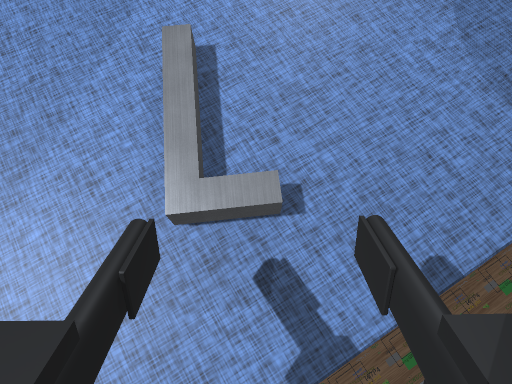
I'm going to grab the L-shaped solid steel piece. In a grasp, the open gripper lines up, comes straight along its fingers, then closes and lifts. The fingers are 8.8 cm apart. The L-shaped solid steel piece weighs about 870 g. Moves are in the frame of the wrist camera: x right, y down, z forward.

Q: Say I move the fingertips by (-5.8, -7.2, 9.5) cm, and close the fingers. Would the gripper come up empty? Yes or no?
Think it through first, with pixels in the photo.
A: Open fingertips: (115, 120) and (237, 118)
Their height above the table: 1.6 cm
Way in: clear.
The fingers overlap it by 2.3 cm from their tips.
Width at the pads: 2.3 cm
Once gripped, the pads press on it head-on.
Weight: about 870 g
Center of mass: (196, 136)
The pads can hold that.
Answer: No
